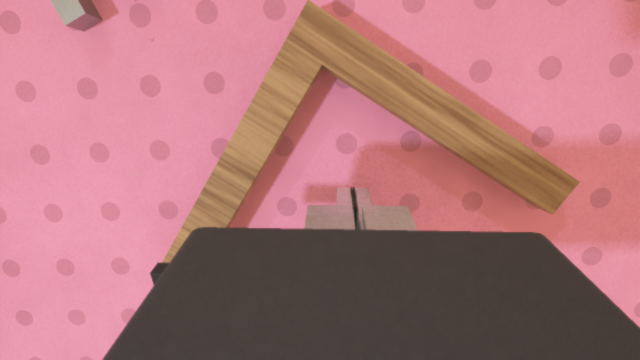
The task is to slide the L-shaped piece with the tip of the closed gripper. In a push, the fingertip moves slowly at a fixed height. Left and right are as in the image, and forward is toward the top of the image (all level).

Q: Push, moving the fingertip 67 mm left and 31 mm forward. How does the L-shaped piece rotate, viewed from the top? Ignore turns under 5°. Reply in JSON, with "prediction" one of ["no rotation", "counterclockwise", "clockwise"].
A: {"prediction": "clockwise"}
